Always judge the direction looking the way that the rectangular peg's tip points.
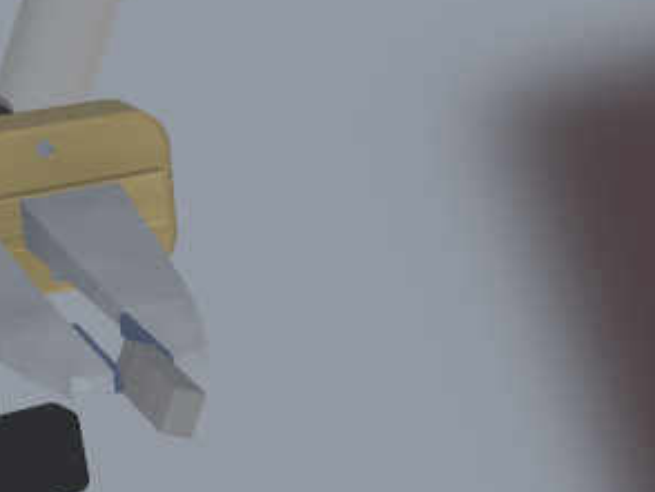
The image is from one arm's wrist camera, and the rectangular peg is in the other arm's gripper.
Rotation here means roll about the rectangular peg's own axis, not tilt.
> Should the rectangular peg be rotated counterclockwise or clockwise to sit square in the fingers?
Clockwise
